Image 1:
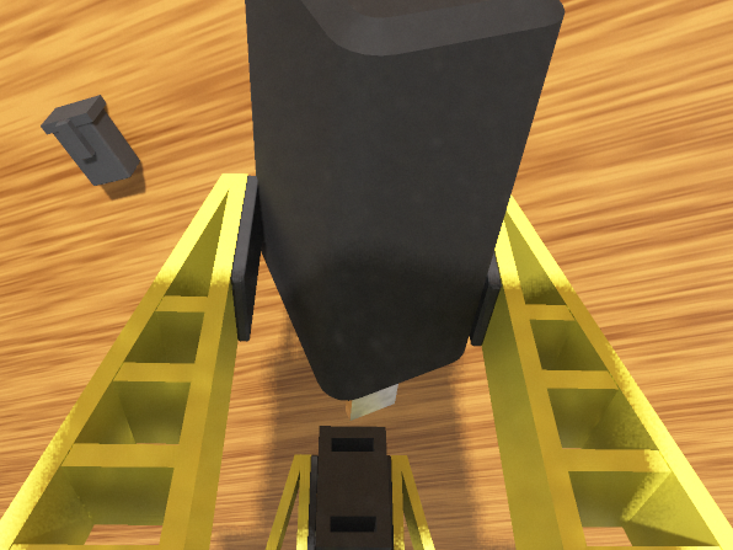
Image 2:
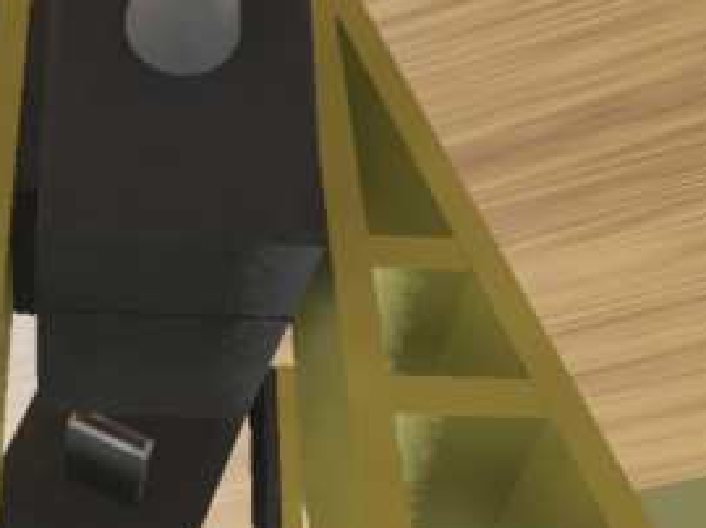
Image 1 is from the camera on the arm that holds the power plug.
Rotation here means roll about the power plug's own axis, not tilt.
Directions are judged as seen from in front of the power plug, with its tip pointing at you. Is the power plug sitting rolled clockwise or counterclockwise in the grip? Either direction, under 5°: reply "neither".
clockwise
